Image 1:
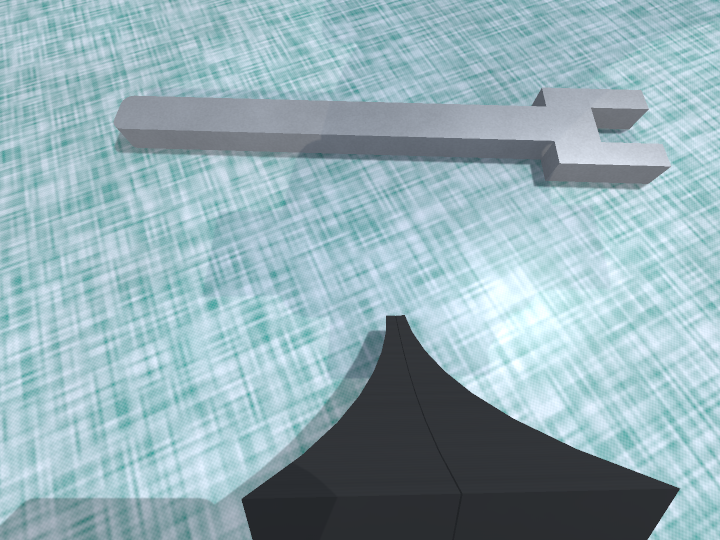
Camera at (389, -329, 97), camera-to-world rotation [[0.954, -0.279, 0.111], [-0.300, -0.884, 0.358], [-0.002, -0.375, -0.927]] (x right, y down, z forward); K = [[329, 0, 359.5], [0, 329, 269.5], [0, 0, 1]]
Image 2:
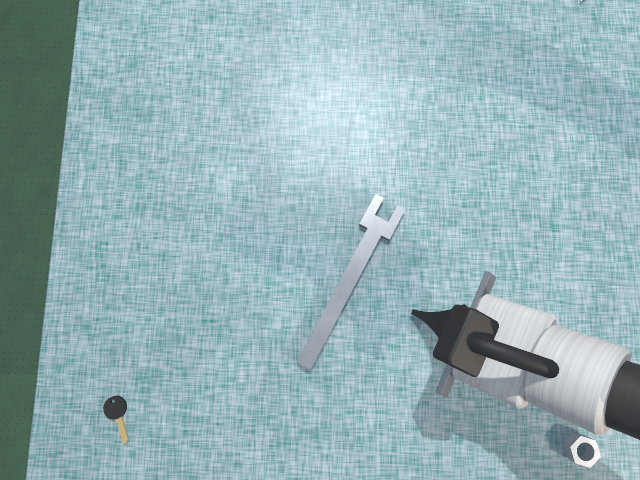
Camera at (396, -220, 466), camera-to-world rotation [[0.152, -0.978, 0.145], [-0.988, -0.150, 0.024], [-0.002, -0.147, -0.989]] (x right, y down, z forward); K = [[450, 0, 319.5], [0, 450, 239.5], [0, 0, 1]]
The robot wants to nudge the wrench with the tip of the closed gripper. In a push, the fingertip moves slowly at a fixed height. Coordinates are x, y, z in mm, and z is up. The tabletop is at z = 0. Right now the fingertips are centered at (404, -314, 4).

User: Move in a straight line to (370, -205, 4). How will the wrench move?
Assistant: It slides, and turns clockwise by about 15° (seen from above).

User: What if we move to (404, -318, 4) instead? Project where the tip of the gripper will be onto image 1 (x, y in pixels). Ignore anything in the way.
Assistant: (399, 342)

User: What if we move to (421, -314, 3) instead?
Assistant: (449, 313)

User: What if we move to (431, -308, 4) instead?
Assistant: (472, 284)

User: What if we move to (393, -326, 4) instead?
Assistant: (372, 385)
